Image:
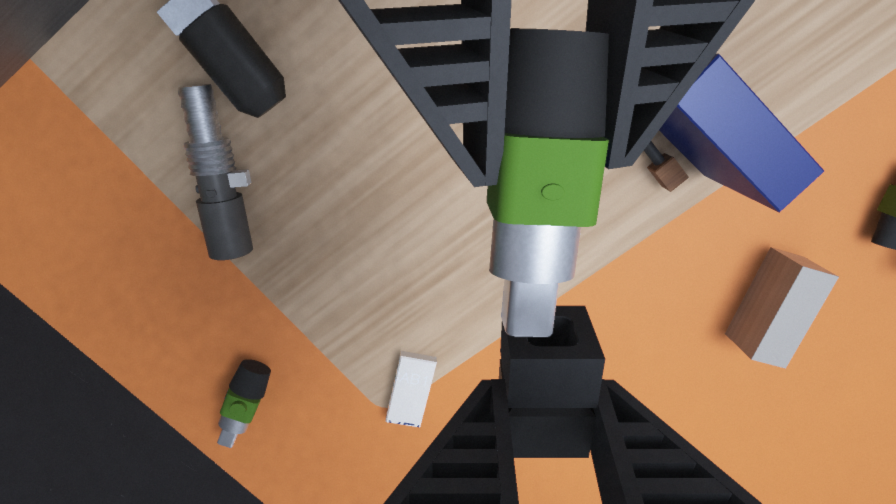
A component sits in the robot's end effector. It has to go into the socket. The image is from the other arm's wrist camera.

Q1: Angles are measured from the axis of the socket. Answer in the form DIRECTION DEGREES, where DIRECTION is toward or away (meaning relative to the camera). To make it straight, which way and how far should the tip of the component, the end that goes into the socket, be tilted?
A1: away 9
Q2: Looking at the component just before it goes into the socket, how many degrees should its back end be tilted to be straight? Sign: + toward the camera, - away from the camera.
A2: +9°
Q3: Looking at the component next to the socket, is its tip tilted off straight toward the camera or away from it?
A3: Its tip is tilted off toward the camera.
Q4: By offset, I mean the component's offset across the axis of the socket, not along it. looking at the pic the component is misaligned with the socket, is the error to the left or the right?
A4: to the left
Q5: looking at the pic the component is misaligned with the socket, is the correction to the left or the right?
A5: to the right
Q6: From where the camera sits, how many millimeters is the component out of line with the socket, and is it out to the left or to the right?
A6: 4.1 mm, to the left
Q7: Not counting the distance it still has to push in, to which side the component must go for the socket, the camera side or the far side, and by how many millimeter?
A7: To the far side, 4.1 mm.
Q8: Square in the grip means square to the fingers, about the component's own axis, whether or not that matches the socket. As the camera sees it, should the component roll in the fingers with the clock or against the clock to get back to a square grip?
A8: against the clock
